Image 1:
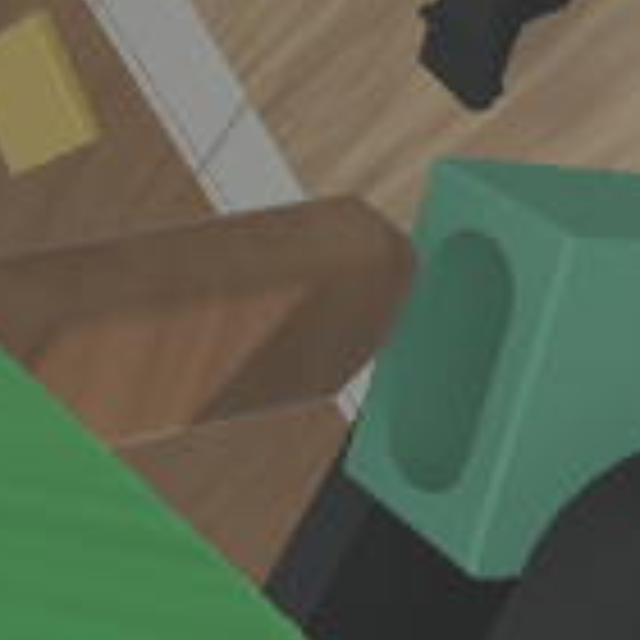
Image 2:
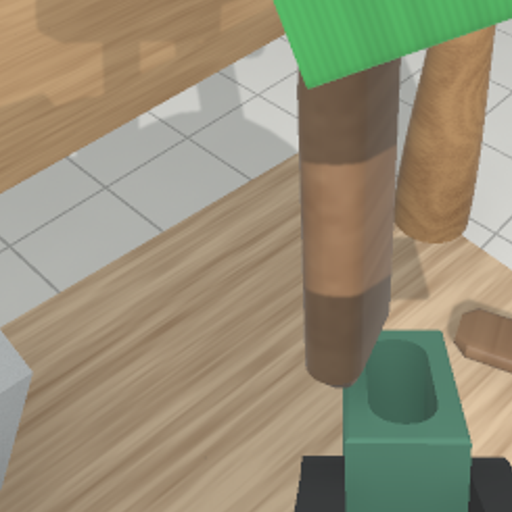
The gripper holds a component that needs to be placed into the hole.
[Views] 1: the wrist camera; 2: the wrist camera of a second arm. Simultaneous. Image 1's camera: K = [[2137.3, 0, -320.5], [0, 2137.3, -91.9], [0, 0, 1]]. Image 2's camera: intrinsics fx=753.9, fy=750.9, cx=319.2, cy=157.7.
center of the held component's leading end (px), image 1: (384, 288)
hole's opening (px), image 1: (448, 360)
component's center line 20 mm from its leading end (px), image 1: (124, 340)
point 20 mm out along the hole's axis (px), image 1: (192, 351)
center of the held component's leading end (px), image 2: (349, 358)
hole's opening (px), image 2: (399, 377)
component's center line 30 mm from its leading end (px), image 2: (351, 146)
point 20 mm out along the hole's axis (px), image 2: (403, 223)
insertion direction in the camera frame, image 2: [0.01, 0.96, 0.29]
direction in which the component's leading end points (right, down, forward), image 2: [0.01, 0.87, 0.50]
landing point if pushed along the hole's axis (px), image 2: (349, 367)
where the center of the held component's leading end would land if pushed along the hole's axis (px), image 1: (398, 289)
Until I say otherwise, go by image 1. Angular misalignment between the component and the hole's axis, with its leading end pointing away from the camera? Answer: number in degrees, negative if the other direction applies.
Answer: -5
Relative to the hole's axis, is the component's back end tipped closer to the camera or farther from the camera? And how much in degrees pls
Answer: farther, 5 deg
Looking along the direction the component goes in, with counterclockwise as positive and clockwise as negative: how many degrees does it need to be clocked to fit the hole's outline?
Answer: 20°
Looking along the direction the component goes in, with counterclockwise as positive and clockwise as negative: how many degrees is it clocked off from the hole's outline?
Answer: -20°
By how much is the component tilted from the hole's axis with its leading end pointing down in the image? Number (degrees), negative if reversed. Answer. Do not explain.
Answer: -12
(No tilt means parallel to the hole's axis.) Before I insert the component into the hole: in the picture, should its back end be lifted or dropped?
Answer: Lifted
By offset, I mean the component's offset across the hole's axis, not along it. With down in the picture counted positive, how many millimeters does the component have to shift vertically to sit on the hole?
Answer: 4.5 mm
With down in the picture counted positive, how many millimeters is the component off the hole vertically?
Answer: -4.5 mm
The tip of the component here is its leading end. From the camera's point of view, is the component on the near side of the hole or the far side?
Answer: The far side.
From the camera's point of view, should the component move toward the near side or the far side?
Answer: Toward the near side.
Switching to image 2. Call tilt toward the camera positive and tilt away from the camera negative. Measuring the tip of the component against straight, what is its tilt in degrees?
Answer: -13°
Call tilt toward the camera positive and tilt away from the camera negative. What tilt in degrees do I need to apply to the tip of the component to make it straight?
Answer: +13°
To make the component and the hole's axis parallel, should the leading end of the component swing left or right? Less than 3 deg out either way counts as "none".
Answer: none
